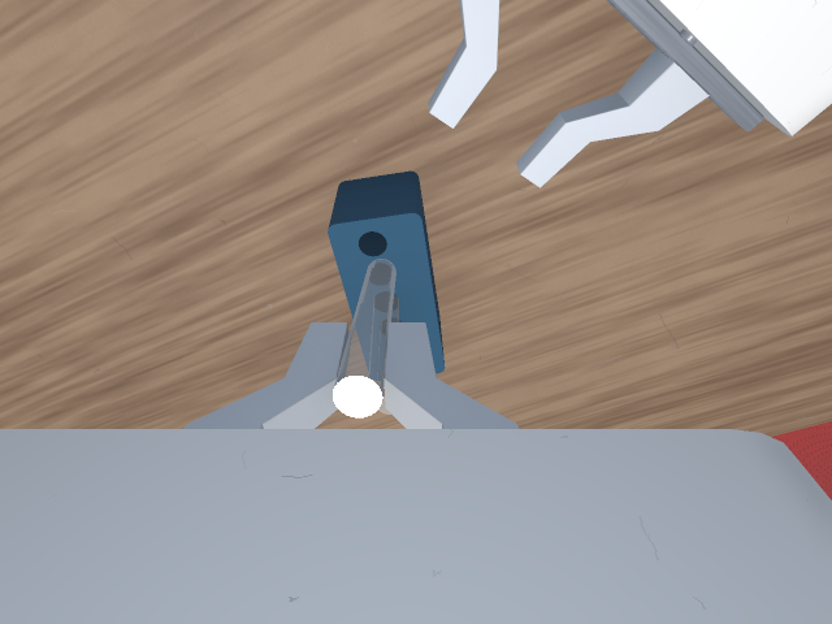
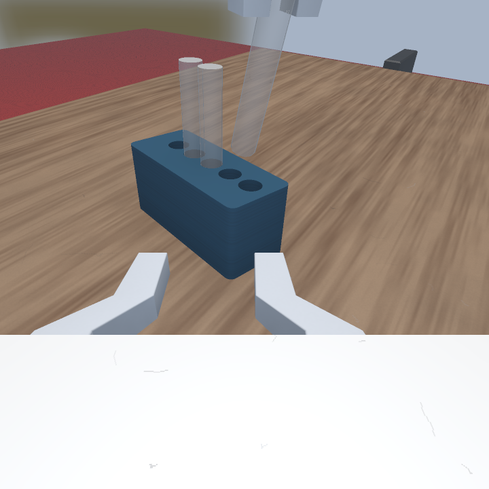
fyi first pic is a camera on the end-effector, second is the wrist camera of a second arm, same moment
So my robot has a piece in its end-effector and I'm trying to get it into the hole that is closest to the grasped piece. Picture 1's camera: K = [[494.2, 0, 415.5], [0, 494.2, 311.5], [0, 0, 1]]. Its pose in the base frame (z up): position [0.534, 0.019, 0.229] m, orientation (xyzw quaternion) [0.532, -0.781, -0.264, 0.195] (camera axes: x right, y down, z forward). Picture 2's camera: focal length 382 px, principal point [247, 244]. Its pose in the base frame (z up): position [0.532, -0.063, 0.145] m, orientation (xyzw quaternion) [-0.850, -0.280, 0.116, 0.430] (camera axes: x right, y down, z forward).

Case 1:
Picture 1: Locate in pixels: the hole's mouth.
[372, 244]
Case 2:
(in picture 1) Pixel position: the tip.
[381, 271]
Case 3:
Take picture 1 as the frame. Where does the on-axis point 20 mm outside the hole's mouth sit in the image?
[370, 272]
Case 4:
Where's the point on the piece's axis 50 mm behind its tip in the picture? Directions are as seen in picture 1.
[370, 332]
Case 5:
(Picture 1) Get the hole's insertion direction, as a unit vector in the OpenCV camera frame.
[-0.02, -0.62, 0.78]
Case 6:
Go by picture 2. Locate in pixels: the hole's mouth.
[250, 185]
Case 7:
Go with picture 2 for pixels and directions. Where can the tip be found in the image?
[242, 149]
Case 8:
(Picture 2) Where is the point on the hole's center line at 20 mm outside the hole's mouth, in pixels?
[252, 143]
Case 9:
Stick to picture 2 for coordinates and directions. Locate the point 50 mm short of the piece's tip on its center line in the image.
[272, 23]
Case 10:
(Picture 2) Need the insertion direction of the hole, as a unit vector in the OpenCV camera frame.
[-0.04, 0.80, 0.60]
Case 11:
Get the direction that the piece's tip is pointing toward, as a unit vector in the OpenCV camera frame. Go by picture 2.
[-0.20, 0.65, 0.74]
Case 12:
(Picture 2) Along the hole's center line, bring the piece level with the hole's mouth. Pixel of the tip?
[241, 186]
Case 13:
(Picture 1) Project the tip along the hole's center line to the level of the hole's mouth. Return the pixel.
[383, 247]
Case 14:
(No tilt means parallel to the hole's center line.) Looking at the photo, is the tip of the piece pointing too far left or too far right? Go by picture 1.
It's pointing too far right.
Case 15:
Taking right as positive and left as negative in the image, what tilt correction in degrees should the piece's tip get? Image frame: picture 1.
-3°
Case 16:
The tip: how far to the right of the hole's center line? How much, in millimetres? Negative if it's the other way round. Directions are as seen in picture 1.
4
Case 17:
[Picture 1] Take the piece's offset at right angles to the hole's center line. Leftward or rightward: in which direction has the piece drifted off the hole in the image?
Rightward
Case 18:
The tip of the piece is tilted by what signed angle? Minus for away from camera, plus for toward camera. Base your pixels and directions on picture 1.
-14°
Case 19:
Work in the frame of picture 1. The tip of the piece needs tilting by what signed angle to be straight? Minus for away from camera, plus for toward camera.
+14°
